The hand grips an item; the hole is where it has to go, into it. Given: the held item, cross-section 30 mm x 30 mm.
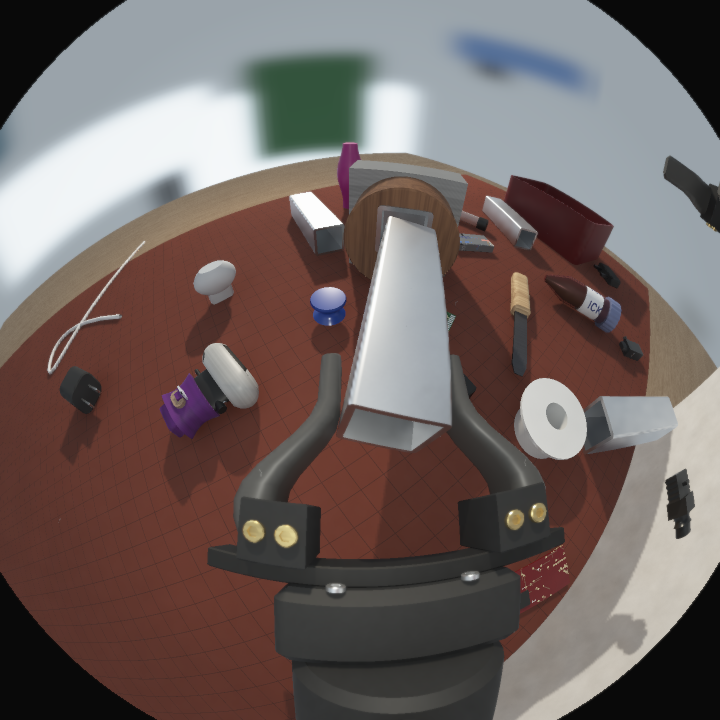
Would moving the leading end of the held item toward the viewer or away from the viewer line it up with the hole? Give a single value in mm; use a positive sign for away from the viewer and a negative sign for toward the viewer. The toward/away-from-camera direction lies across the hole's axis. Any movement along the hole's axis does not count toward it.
2.0

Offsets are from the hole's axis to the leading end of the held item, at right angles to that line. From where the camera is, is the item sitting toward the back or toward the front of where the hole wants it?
front
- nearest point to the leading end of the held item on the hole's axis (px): (402, 245)

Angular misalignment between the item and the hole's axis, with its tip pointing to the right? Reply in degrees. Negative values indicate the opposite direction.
0
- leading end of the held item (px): (405, 243)
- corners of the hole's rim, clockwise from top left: (382, 210), (428, 216), (421, 255), (379, 249)

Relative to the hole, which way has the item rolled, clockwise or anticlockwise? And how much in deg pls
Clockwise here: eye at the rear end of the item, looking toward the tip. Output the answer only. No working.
clockwise, 10°
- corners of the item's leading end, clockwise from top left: (388, 215), (436, 230), (420, 268), (376, 256)
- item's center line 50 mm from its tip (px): (402, 291)

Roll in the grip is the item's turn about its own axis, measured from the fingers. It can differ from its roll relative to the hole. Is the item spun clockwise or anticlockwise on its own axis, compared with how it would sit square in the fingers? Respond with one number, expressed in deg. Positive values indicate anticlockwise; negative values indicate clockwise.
-10
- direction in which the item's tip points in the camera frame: [0.17, -0.77, 0.61]
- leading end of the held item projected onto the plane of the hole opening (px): (406, 230)
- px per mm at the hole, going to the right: 1.5
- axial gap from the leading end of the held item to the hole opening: 18.8 mm
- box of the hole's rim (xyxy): [379, 210, 428, 255]
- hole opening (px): (403, 233)
